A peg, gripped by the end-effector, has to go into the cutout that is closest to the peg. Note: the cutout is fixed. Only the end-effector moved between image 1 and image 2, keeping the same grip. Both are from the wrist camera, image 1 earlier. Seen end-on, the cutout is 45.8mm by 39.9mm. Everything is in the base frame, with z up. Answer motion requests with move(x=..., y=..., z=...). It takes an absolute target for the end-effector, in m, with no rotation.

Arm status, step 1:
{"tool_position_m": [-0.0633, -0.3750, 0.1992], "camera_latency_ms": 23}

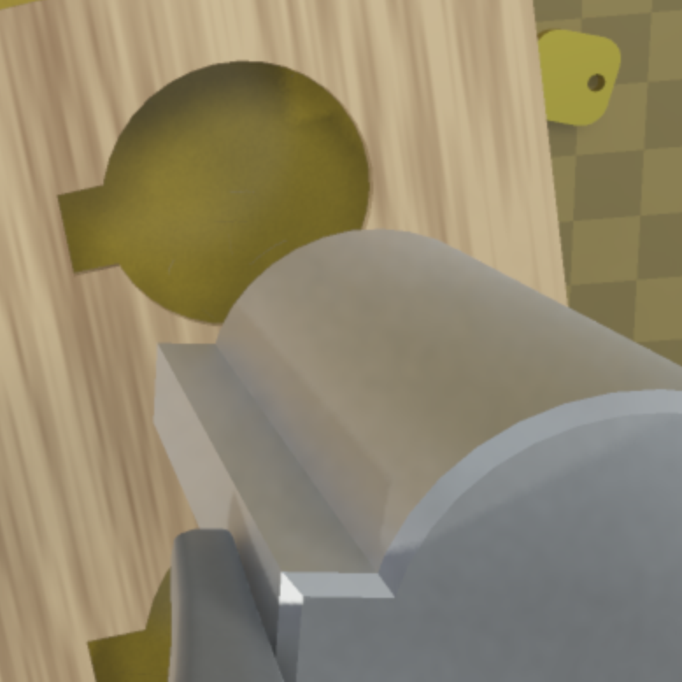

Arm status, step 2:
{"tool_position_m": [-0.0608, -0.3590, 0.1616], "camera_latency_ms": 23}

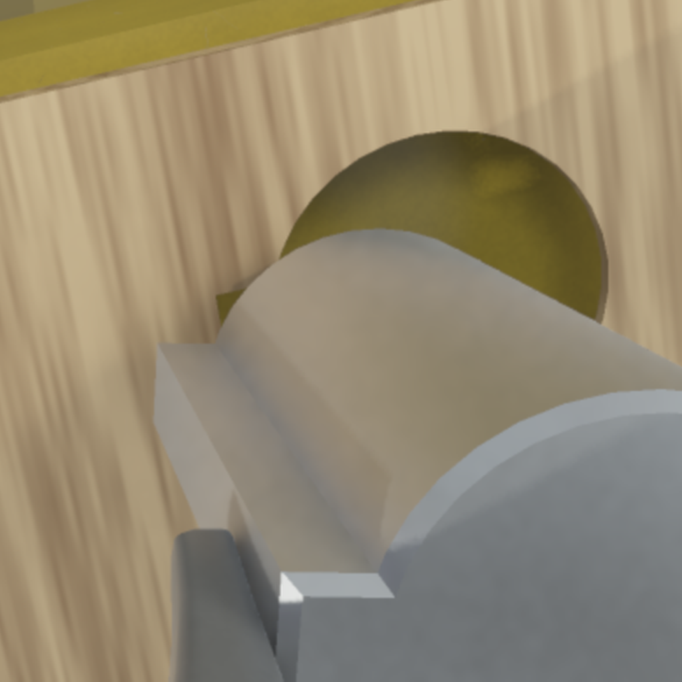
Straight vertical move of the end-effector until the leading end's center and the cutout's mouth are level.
move(x=-0.0608, y=-0.3590, z=0.1562)
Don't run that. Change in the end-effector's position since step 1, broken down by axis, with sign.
[0.0025, 0.0160, -0.0376]
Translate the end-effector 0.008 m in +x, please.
move(x=-0.0528, y=-0.3590, z=0.1616)
